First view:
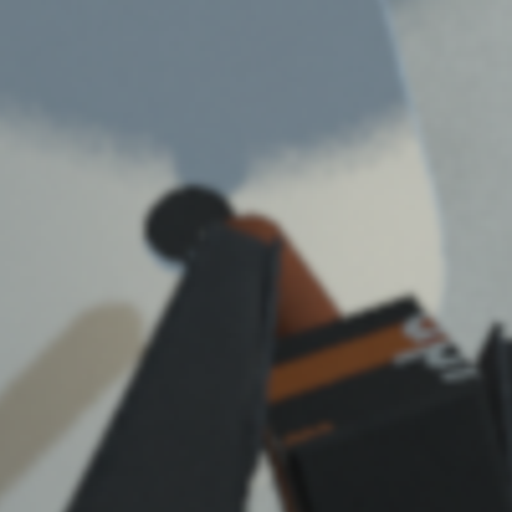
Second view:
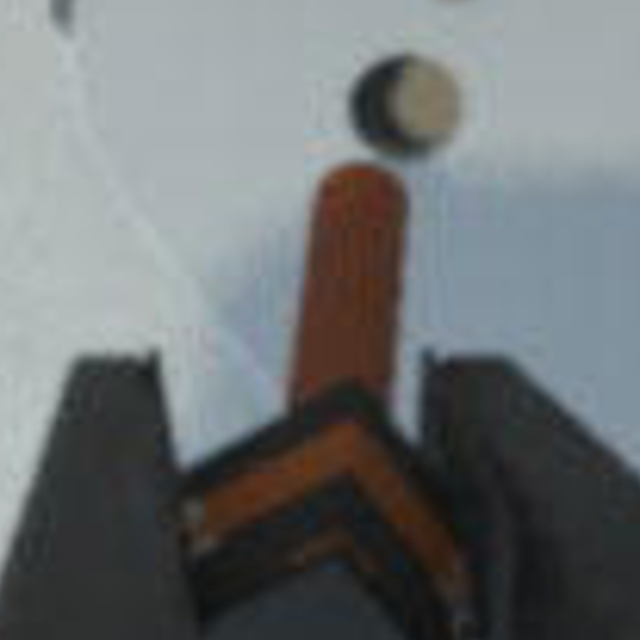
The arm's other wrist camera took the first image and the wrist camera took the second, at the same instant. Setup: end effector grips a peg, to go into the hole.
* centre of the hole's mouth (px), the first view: (191, 230)
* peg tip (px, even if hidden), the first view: (247, 250)
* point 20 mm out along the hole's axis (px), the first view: (216, 346)
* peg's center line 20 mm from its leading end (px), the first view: (309, 347)
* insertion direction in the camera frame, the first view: [-0.17, -0.27, 0.95]
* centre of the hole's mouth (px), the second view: (405, 108)
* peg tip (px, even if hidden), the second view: (361, 198)
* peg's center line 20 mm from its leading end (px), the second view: (341, 385)
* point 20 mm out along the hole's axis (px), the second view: (409, 242)
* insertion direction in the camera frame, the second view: [0.12, -0.47, 0.87]
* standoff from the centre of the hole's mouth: 8.0 mm
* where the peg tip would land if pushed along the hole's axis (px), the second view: (361, 147)
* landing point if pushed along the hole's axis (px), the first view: (236, 209)
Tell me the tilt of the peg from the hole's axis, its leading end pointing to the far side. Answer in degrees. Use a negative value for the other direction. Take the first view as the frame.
4
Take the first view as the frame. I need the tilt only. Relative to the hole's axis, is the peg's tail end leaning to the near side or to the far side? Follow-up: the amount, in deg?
4° to the near side
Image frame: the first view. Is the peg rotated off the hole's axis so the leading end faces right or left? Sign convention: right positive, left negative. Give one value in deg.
-5
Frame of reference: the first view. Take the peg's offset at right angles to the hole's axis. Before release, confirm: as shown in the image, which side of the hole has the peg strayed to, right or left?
Right
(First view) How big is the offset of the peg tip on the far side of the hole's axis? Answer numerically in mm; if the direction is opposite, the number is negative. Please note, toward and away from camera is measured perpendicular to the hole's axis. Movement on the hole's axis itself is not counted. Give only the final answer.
-0.8
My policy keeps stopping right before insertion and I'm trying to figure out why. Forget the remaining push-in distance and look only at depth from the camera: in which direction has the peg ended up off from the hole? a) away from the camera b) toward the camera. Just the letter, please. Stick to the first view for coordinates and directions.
b
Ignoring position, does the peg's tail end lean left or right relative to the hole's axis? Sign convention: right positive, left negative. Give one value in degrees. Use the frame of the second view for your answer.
-3
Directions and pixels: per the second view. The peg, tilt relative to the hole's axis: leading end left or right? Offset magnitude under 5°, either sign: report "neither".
neither
